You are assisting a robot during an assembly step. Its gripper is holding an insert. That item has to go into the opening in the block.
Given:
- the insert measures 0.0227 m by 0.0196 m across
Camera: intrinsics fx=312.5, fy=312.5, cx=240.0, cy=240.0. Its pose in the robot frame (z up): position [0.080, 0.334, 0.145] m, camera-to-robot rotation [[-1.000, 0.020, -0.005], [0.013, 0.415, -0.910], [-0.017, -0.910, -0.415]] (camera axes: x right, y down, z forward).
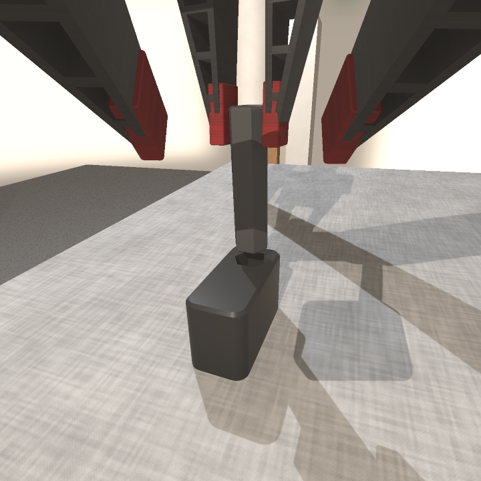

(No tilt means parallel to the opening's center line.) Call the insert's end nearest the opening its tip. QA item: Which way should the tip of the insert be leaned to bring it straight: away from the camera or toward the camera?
The tip should be leaned 3° toward the camera.
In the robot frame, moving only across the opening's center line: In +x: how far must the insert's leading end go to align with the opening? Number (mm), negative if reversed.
0.1
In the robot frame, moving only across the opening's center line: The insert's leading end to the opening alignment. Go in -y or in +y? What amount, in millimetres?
0.2 mm +y
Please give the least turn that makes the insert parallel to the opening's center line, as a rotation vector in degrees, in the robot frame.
[3, -1, 0]
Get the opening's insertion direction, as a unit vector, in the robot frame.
[0.00, 0.00, -1.00]
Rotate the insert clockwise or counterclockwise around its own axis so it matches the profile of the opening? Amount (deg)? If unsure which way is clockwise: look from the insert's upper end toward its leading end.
2° counterclockwise
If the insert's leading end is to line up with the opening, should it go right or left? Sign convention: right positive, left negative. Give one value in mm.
-0.1
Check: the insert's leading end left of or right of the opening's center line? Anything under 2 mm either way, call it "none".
none
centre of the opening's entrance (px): [251, 258]
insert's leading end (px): [251, 246]
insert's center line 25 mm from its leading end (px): [250, 211]
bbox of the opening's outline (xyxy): [235, 251, 267, 266]
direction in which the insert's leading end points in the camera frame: [0.04, 0.89, 0.46]
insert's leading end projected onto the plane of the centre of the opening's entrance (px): [251, 258]
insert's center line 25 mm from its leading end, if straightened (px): [251, 211]
